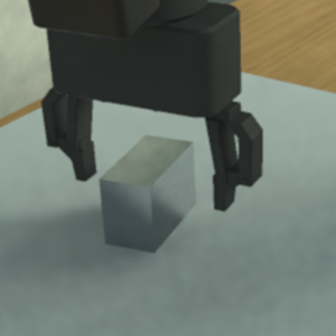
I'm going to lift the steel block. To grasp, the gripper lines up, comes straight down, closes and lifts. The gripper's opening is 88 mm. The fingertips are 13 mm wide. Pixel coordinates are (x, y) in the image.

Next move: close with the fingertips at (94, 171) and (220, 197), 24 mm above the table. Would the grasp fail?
No
